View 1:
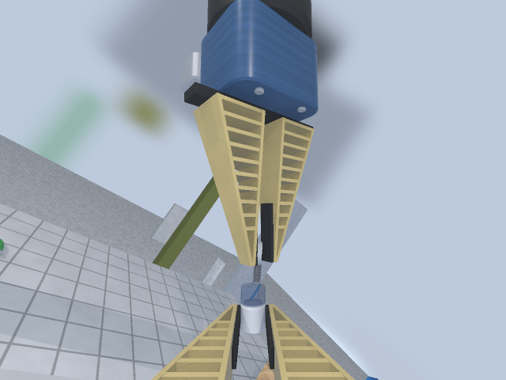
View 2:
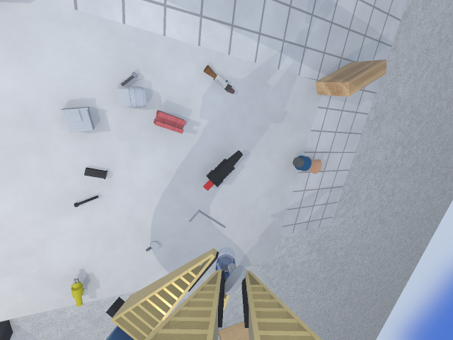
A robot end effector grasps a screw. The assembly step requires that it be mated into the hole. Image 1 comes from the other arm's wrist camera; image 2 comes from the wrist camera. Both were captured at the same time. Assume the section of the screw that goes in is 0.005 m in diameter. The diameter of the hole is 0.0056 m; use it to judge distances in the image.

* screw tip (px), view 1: (256, 282)
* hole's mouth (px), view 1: (253, 286)
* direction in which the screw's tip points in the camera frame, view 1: [-0.10, 0.98, -0.18]
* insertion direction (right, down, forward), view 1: [0.00, 0.99, -0.10]
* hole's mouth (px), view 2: (225, 269)
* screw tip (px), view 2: (231, 266)
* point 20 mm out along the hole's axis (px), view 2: (224, 285)
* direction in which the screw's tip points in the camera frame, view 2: [-0.09, -0.01, 1.00]
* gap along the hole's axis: 0.7 mm
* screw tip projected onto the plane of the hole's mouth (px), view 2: (231, 266)
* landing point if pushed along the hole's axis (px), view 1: (256, 283)
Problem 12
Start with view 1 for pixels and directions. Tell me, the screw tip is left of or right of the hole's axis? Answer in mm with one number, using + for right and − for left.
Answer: 1.9
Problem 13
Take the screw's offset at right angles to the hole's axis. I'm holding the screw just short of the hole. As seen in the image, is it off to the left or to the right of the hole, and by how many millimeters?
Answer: To the right, 1.9 mm
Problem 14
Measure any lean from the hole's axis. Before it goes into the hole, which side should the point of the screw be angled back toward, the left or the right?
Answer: It should be angled back toward the right.
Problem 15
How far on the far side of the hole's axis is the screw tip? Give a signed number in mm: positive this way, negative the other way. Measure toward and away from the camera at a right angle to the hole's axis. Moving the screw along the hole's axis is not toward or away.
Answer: 4.2
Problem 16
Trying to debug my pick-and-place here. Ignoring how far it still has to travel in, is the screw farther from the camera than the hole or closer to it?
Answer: Farther
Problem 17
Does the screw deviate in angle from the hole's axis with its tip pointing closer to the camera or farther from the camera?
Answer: closer
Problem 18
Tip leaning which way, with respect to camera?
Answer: Toward the camera.
